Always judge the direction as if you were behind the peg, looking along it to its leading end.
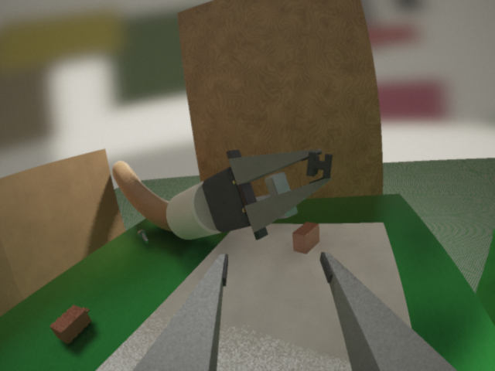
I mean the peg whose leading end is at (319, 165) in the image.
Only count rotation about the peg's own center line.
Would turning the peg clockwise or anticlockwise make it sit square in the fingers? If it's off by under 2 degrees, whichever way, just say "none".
Clockwise
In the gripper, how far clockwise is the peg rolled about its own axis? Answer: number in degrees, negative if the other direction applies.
-27
